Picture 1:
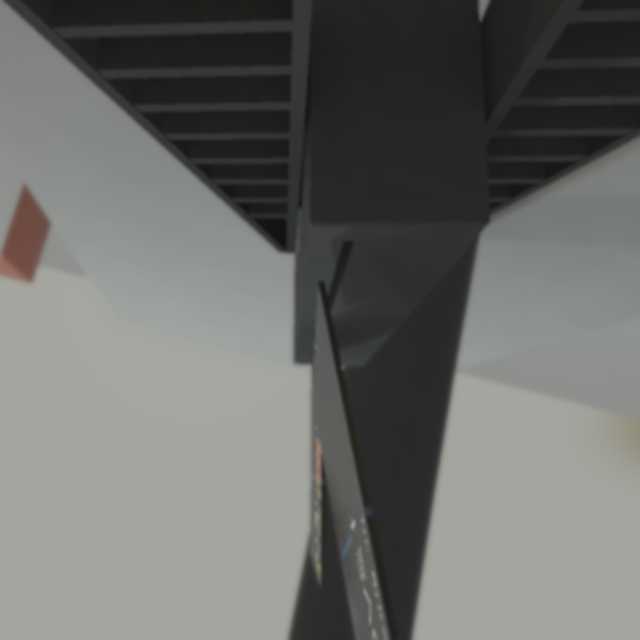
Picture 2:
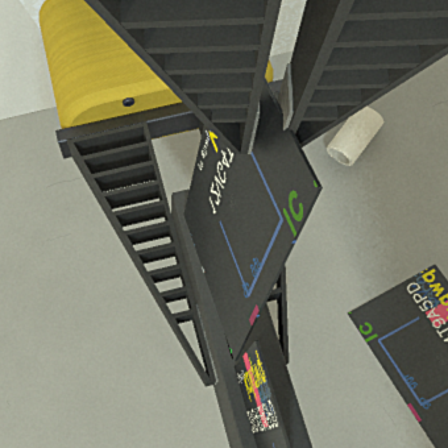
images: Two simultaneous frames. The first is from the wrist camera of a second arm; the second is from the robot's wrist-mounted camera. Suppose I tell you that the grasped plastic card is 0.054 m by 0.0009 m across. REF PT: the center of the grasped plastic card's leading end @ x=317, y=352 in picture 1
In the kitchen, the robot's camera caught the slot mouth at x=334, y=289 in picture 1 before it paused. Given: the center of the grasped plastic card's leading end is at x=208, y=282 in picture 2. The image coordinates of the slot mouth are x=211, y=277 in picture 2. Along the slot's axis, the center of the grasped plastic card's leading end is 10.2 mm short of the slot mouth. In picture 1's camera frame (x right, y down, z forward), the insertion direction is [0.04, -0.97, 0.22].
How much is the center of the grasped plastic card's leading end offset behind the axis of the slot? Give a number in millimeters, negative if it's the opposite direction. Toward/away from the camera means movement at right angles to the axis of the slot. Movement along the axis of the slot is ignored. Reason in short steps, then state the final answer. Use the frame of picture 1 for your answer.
Picture 1: leading end at x=317, y=352, slot at x=334, y=289
Picture 2: leading end at x=208, y=282, slot at x=211, y=277
Let g be the gap along the axis, d the offset away from picture 1's camera, and s the offset to the right in picture 1
s ≈ -2.8 mm
In picture 1 it looks 10.7 mm out along the axis: 0.97 g + 0.23 d = 10.7
In picture 2 it looks -1.6 mm out along the axis: 0.26 g - 0.82 d + 0.52 s = -1.6
Solving: g = 10.2 mm, d = 3.4 mm
Answer: 3.4
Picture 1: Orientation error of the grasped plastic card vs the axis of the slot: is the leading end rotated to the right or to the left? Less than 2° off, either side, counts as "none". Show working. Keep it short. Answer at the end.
Leading end at x=317, y=352
30 mm back along its center line: x=352, y=538
If it were straight, that would be at x=316, y=539
The difference has a component of 36.1 px to the right
At about 6.61 px/mm, that's 36.1 / 6.61 = 5.5 mm
Its back end leans asin(5.5 / 30) = 11° that way, so its leading end points to the left
Answer: Left
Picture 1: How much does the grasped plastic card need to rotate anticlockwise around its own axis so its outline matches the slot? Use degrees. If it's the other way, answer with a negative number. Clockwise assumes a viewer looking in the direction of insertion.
-1
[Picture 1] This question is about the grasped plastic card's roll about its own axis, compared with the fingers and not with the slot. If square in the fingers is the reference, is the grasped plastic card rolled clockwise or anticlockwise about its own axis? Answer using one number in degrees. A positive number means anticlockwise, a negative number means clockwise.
17
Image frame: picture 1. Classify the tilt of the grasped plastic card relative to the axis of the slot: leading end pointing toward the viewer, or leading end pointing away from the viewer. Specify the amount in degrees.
12° away
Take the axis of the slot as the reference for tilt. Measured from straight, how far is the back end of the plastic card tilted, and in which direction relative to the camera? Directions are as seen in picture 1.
12°, toward the camera
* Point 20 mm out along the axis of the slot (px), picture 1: x=334, y=410
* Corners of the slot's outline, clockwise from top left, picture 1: x=342, y=242, x=354, y=242, x=328, y=319, x=321, y=319
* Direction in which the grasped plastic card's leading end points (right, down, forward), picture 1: [-0.10, -0.89, 0.45]
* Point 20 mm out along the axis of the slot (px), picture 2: x=215, y=261
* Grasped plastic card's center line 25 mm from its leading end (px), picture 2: x=221, y=240
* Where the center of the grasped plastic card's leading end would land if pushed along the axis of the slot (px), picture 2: x=206, y=289
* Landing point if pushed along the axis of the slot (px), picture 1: x=317, y=293
